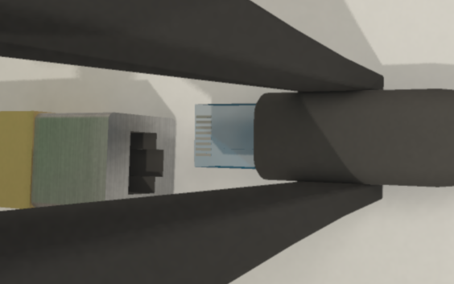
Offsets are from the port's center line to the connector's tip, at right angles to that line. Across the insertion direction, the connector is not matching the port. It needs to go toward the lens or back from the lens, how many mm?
Toward the lens, 1.1 mm.
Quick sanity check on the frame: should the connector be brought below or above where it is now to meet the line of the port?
Below
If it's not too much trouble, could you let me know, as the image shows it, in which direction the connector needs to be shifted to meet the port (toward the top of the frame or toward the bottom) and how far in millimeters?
Toward the bottom of the frame, 5.5 mm
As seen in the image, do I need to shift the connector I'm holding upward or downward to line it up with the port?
downward
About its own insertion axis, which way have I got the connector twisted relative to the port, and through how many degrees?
Counterclockwise, through 2 degrees.
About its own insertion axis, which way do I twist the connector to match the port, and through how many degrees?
Clockwise, through 2 degrees.
